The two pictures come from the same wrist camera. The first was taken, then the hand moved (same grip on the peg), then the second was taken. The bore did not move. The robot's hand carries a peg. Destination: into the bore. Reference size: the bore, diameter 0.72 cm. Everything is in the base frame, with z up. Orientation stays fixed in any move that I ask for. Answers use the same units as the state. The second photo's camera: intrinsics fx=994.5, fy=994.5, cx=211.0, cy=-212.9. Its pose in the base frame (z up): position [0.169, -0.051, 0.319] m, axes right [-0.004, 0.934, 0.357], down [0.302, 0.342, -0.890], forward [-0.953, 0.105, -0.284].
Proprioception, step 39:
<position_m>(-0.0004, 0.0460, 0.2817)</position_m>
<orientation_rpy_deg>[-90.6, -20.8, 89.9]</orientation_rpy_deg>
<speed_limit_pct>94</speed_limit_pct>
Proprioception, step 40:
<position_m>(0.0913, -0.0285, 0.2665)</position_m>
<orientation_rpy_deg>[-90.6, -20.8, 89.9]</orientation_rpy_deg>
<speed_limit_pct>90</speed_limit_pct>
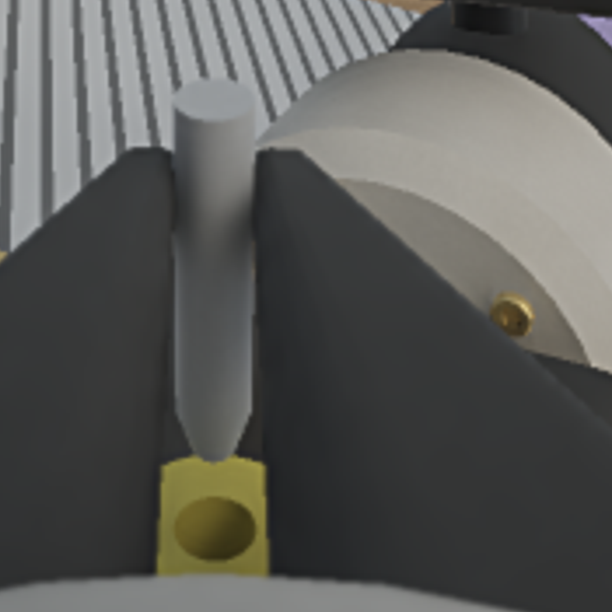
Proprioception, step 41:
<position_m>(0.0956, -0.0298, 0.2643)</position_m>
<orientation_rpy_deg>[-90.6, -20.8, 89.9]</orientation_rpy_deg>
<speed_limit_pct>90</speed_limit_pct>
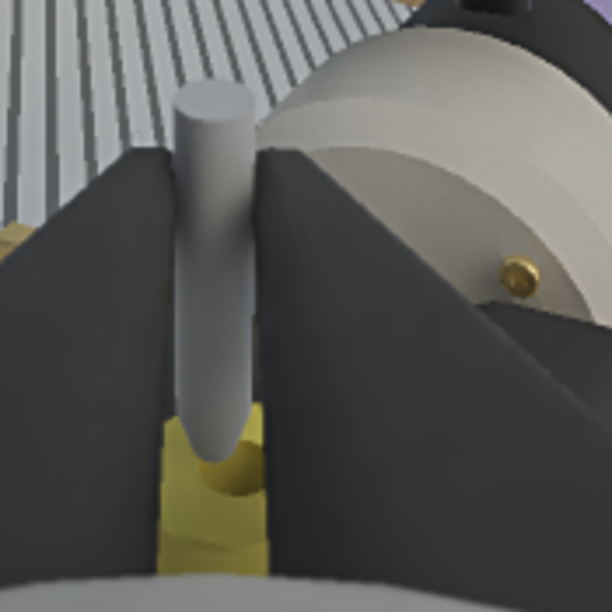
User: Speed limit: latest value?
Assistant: 90%

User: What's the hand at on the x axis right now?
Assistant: 0.0956
